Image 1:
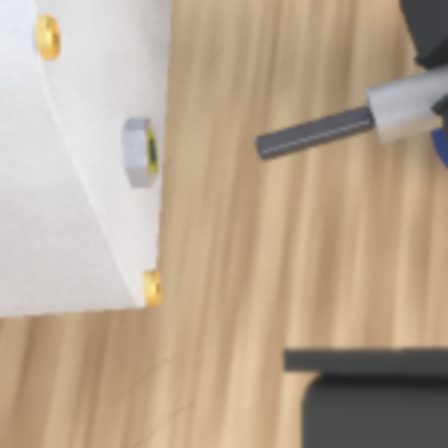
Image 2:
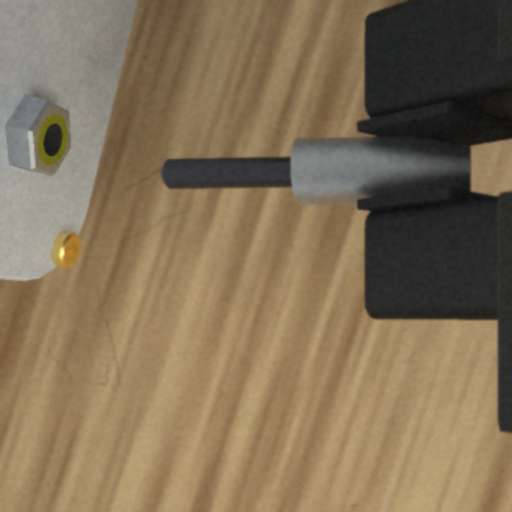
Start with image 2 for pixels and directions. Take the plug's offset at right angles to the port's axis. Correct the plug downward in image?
No
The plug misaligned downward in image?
Yes
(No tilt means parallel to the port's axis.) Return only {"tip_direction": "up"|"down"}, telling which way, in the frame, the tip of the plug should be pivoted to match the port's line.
{"tip_direction": "up"}
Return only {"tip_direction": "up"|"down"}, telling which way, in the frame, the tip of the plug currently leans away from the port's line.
{"tip_direction": "down"}
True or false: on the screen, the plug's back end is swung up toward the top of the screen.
True
